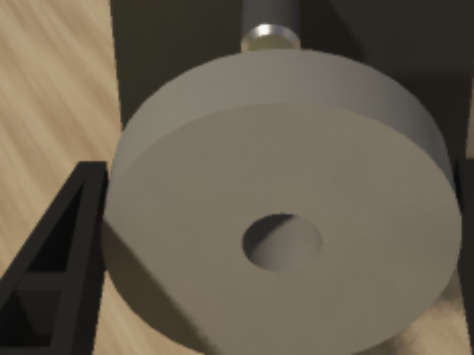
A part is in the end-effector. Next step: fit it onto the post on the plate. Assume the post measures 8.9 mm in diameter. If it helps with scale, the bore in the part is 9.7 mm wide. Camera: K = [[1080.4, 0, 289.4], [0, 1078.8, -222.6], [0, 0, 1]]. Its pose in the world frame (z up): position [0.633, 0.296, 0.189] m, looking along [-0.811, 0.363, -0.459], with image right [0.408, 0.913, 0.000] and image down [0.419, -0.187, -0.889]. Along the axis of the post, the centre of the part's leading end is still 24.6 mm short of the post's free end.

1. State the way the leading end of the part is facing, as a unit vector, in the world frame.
[-0.92, 0.39, -0.05]

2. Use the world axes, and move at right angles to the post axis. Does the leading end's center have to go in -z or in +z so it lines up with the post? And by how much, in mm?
0 mm

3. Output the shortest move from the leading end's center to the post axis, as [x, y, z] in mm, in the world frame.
[-0.6, -1.3, -0.1]

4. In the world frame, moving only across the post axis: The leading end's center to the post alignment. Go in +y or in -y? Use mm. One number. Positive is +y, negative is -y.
-1
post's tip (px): (270, 52)

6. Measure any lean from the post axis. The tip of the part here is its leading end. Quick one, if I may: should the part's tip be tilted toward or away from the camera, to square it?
Toward

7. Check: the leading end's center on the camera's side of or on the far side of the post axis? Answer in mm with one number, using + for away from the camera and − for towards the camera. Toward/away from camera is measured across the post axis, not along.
0
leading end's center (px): (281, 183)
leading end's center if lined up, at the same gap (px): (270, 183)
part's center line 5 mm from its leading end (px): (281, 213)
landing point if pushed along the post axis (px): (280, 51)

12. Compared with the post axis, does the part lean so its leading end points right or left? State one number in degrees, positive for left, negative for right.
1
